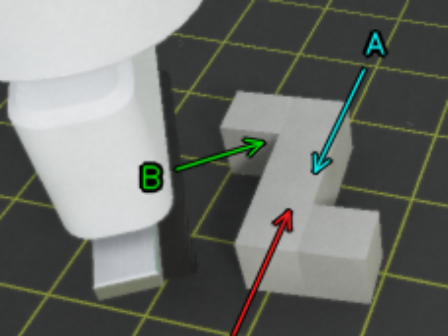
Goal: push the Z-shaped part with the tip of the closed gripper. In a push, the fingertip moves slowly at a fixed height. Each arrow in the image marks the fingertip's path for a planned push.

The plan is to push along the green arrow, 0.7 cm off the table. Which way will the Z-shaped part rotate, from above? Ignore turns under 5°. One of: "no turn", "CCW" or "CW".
CW
